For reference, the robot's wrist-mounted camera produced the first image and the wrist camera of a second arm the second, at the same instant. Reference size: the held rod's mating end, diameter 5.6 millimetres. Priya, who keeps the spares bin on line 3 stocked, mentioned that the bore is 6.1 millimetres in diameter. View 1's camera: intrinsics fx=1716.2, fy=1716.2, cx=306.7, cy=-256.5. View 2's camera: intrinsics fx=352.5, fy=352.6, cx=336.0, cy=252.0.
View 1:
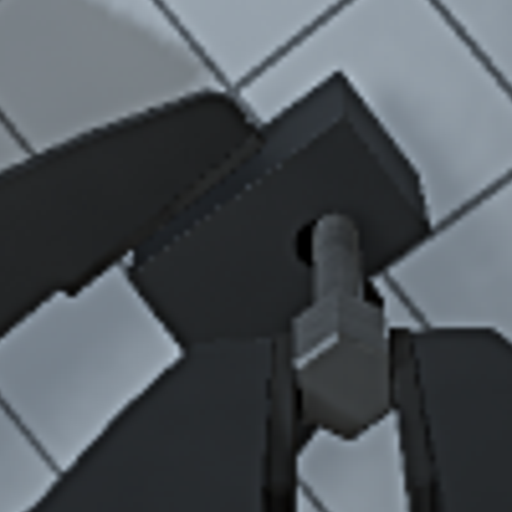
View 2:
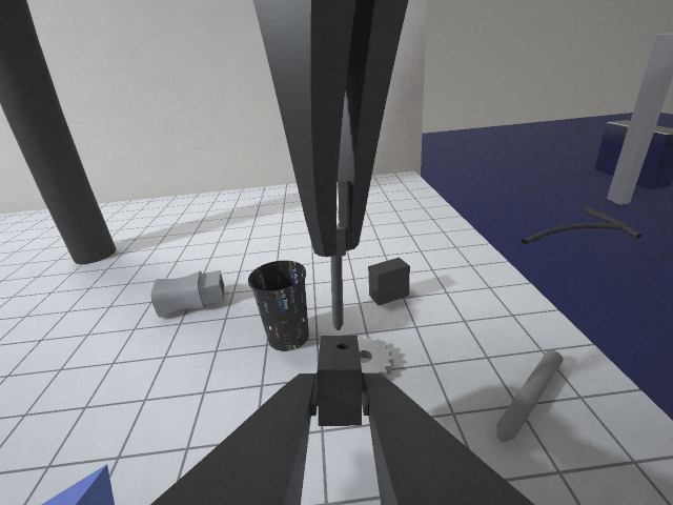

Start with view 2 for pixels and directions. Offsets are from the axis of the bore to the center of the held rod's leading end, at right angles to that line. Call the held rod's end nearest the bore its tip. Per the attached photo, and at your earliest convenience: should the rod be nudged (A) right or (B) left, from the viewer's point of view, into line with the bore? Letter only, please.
A
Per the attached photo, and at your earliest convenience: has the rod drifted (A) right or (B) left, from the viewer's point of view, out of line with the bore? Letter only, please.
B
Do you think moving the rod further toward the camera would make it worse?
No
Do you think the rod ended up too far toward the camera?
No
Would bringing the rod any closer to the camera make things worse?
No
